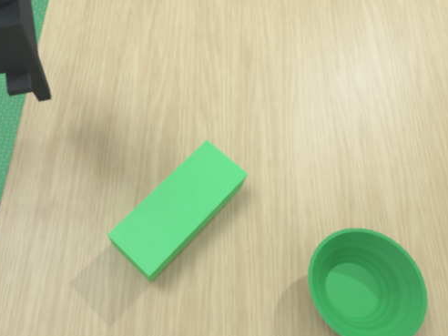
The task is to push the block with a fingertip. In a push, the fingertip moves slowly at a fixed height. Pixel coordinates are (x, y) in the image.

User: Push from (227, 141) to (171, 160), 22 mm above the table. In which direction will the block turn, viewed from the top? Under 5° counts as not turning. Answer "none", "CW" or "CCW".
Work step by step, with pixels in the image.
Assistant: In the image, it goes mostly left.
The center of mass is at (179, 209).
The push's line passes above the center of mass.
Pushing left, above the center of mass, turns it counterclockwise.
Answer: CCW
